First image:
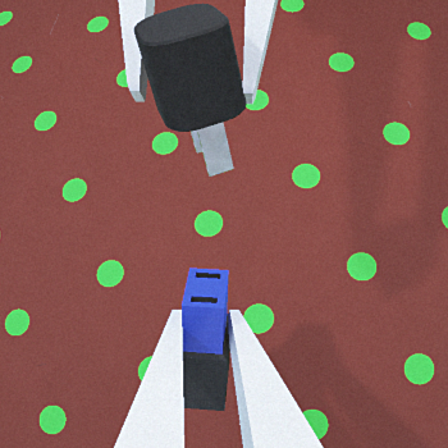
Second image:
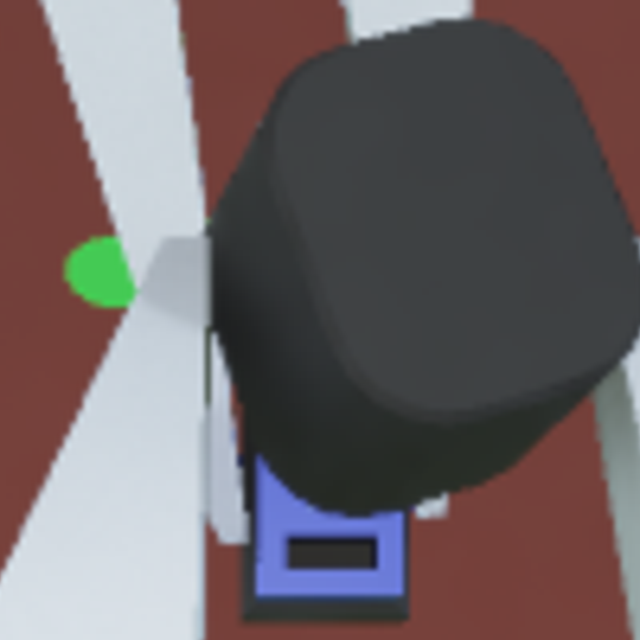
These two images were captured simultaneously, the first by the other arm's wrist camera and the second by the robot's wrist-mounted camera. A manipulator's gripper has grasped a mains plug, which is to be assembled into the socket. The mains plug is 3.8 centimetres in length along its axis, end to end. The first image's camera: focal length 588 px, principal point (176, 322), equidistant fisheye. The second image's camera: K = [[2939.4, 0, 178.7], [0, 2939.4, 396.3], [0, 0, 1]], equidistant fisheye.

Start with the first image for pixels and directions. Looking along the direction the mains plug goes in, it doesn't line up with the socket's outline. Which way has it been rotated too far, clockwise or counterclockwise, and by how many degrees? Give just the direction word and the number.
counterclockwise 19
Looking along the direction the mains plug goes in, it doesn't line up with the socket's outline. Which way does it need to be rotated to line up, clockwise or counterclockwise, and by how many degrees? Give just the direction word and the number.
clockwise 19
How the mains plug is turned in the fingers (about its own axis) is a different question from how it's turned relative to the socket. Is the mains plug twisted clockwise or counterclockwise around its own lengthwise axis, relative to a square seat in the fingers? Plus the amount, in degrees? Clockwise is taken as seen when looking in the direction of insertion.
20° counterclockwise
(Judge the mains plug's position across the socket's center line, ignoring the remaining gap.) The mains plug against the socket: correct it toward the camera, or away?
away
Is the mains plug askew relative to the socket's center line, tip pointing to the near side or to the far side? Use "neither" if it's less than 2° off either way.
Far side
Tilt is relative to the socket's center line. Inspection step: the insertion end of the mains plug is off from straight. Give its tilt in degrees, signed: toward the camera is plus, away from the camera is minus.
-10°
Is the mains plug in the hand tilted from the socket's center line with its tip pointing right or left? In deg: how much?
12° right
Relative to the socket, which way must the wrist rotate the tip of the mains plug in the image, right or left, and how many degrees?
Left, 12 degrees
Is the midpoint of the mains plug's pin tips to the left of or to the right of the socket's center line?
Right
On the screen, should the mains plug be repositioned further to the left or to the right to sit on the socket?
It should be repositioned further to the left.
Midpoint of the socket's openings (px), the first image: (206, 287)
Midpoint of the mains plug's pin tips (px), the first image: (214, 160)
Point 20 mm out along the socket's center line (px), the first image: (206, 227)
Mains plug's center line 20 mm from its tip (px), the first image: (197, 91)
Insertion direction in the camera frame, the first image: [0.02, 0.79, 0.61]
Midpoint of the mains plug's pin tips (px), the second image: (315, 402)
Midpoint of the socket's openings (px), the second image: (330, 474)
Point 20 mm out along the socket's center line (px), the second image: (337, 455)
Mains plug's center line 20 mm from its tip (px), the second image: (384, 312)
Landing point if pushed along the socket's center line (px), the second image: (305, 450)
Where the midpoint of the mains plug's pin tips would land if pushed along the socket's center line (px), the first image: (212, 291)
